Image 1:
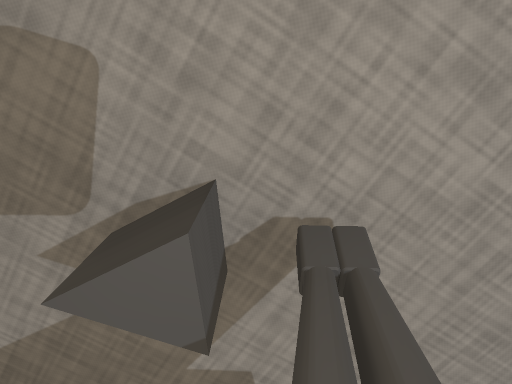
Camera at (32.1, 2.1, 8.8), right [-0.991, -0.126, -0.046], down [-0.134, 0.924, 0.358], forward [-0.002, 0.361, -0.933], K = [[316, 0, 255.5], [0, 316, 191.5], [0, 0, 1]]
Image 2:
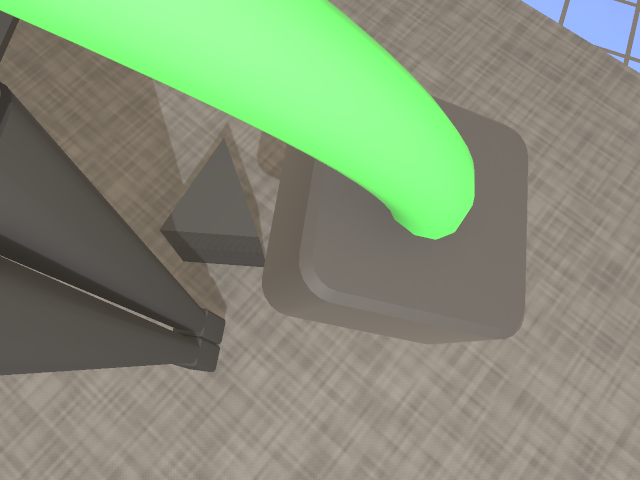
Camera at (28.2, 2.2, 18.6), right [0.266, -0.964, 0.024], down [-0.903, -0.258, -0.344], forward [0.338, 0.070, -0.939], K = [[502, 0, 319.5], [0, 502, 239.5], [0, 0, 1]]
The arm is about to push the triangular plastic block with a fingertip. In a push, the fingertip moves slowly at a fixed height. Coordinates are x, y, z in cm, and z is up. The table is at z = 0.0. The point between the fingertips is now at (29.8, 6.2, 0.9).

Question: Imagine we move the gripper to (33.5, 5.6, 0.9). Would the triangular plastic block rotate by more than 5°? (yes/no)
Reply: yes
